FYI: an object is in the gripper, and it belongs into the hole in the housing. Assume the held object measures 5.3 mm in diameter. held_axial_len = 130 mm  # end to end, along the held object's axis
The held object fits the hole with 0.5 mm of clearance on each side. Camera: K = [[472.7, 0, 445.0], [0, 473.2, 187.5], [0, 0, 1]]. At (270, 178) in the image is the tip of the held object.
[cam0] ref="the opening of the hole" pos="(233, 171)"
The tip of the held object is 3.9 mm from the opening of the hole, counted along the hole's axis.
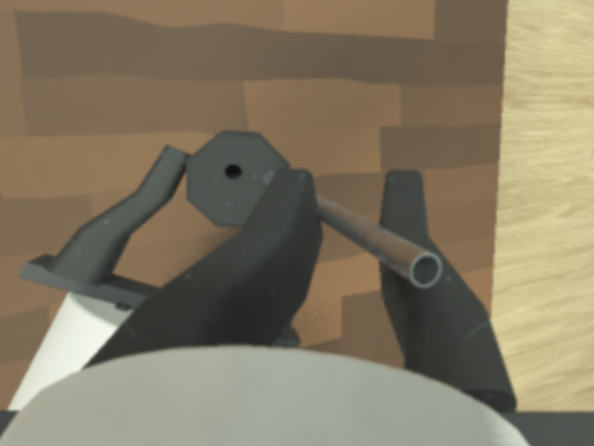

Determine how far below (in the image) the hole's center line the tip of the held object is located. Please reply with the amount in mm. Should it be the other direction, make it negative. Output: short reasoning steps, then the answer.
Tip at (270, 178), hole at (233, 171)
Gap along the axis ≈ 3.9 mm
Pushed straight in, it lands at (269, 176)
Its miss has a component of 6.5 px toward the bottom of the picture
Scale that way ≈ 2.55 px/mm
Offset = 6.5 / 2.55 = 2.5 mm
Answer: 2.5

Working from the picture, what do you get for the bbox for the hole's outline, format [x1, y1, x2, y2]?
[224, 163, 242, 179]

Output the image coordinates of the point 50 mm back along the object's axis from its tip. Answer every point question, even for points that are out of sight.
(300, 196)

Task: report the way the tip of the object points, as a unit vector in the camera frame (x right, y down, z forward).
[-0.50, -0.13, 0.86]

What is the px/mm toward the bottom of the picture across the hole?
2.6

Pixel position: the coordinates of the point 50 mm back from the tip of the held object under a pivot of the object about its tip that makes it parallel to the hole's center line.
(277, 197)
